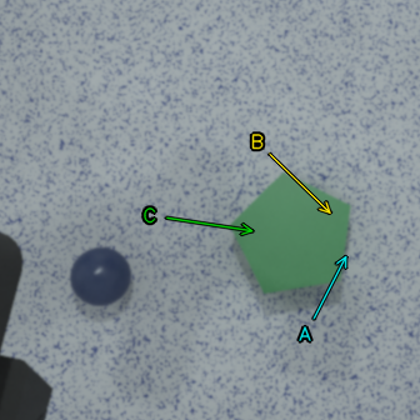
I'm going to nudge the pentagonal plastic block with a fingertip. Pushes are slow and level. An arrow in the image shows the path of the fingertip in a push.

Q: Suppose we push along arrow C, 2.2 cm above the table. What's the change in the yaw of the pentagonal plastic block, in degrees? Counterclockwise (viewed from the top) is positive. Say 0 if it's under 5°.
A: 0
